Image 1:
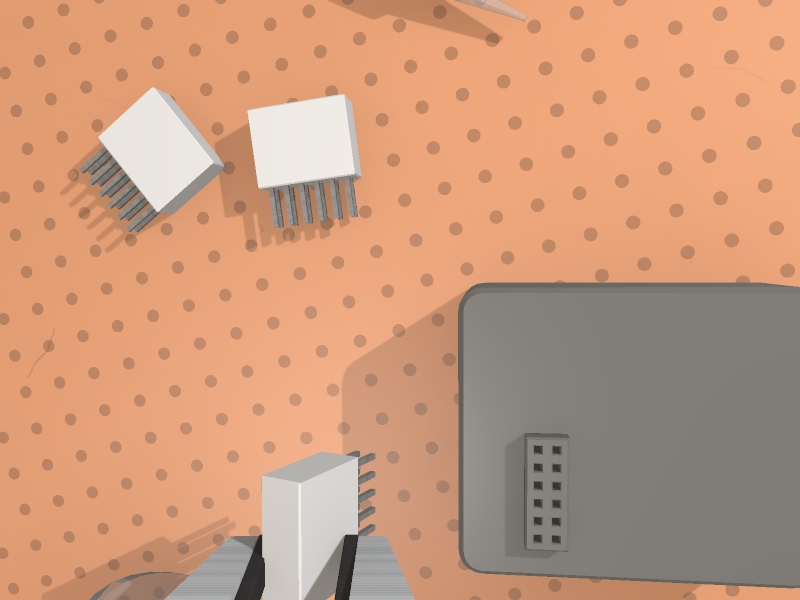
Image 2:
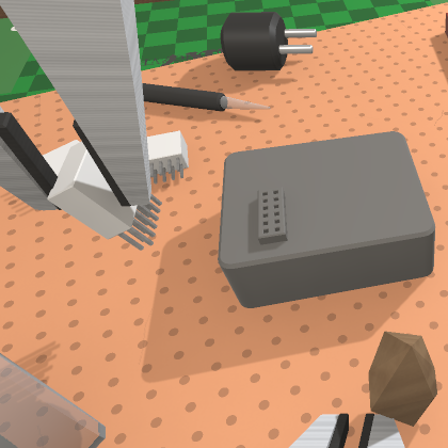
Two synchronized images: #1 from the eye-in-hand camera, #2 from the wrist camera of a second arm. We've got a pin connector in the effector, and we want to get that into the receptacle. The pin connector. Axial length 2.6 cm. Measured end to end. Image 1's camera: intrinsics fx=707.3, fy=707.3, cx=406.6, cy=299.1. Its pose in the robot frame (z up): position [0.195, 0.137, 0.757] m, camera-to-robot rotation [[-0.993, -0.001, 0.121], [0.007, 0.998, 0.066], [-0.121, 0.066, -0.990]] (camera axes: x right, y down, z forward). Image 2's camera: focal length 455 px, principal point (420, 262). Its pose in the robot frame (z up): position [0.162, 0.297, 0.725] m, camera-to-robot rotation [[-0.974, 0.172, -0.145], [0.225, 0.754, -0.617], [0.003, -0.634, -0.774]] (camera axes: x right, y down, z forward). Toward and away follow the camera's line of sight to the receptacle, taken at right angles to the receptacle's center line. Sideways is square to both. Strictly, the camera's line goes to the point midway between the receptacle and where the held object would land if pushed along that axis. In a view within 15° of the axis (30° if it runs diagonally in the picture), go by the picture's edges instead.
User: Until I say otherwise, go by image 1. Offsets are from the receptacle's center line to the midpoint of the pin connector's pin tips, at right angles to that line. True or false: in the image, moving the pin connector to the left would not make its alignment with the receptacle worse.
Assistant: False
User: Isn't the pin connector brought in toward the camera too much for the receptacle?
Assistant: No
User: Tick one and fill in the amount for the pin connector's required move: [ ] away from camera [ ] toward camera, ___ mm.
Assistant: Toward camera, 6.5 mm
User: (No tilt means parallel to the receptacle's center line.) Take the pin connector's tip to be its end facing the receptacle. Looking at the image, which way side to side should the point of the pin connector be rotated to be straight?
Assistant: Left
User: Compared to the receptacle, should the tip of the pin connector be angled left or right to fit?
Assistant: Left.
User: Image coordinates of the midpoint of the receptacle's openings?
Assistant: (547, 495)
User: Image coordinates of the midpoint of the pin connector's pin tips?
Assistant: (365, 498)
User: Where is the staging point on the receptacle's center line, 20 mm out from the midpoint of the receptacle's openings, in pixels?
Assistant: (556, 536)
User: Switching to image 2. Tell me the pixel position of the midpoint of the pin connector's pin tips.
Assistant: (151, 225)
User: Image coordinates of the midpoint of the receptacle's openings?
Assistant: (270, 210)
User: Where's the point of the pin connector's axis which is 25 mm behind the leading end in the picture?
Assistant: (75, 168)
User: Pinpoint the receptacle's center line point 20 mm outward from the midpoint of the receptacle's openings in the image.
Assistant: (253, 160)
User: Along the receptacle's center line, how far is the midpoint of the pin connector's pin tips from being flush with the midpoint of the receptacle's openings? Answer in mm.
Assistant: 2.3 mm
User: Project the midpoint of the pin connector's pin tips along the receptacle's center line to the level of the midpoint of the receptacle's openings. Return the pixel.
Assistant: (155, 230)
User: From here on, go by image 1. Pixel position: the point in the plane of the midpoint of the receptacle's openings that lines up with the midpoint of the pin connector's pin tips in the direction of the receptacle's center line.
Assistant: (367, 494)
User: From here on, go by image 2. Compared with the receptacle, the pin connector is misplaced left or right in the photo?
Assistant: Left
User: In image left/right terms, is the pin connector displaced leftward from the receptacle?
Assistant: Yes
